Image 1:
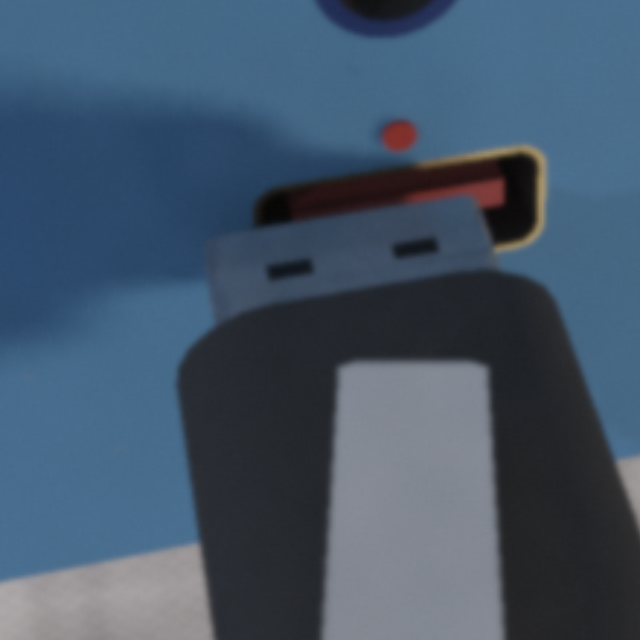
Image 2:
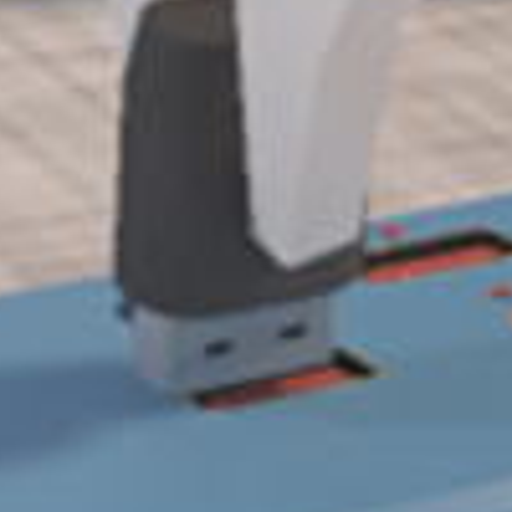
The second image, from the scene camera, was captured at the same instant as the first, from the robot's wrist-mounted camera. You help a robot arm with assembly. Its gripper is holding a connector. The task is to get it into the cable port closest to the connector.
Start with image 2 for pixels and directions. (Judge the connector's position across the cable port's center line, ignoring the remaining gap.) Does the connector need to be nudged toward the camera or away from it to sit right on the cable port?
Away from it

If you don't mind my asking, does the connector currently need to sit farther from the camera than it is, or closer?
farther

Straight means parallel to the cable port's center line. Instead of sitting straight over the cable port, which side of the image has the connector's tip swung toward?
Left

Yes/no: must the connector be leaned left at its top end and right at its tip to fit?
yes

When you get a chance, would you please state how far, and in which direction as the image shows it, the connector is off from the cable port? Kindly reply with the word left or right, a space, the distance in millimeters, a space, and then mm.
left 3.5 mm

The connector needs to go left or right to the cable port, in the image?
Right

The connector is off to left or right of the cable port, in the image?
Left

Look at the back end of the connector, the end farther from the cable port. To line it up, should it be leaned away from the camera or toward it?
Away
